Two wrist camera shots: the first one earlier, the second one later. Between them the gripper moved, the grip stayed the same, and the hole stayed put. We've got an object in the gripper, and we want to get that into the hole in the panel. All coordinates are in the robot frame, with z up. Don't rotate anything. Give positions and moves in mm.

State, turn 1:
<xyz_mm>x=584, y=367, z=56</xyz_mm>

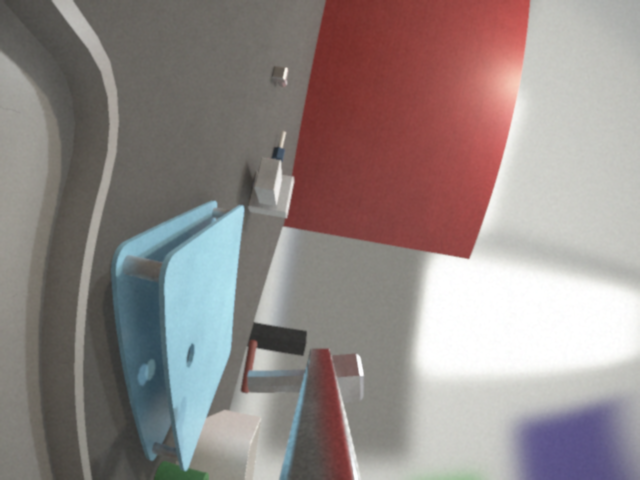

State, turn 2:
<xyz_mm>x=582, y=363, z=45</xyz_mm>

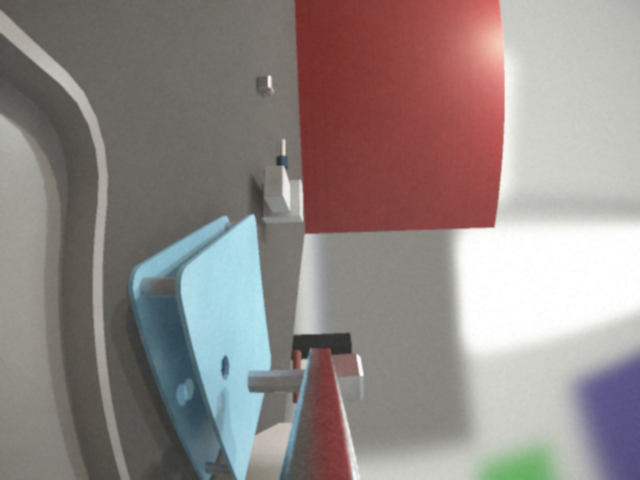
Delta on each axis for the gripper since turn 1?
x=-2, y=-4, z=-11
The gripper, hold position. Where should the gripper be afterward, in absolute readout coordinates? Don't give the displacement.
x=582, y=363, z=45
